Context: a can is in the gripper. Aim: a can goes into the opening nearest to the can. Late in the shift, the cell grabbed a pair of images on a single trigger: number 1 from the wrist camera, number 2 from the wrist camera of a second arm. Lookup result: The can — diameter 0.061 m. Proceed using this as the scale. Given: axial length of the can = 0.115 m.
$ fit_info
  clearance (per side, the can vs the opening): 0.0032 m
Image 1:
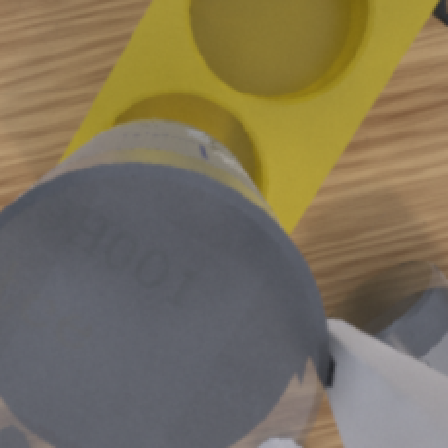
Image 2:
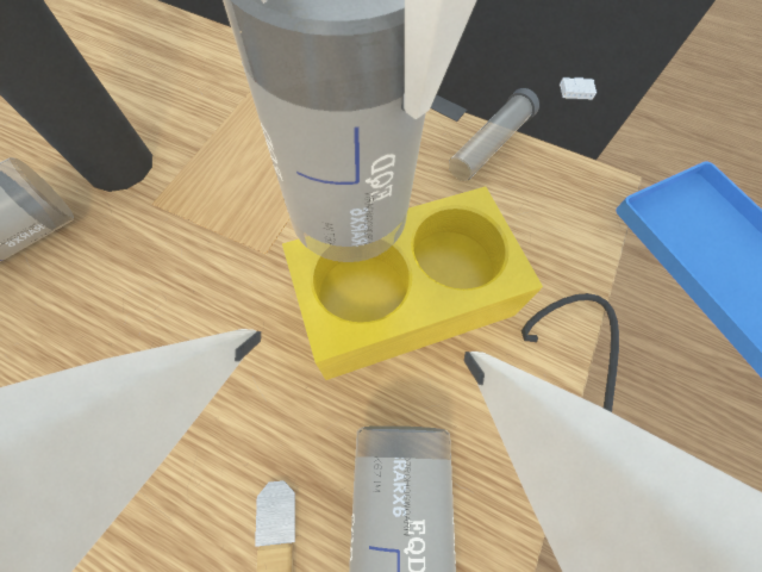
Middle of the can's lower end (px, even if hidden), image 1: [154, 220]
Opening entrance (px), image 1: [176, 181]
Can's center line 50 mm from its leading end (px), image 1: [148, 259]
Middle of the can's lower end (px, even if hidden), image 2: [349, 212]
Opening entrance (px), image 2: [361, 275]
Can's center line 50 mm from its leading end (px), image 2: [345, 142]
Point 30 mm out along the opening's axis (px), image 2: [360, 254]
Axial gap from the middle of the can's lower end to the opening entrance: 70.6 mm
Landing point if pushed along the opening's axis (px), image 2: [354, 272]
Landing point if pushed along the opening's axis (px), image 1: [162, 183]

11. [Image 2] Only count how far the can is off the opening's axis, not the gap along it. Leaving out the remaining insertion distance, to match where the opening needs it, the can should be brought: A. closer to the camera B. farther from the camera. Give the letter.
A

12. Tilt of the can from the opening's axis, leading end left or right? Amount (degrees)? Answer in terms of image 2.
Left, 1°

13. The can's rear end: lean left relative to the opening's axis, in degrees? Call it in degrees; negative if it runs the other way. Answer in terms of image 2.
-1
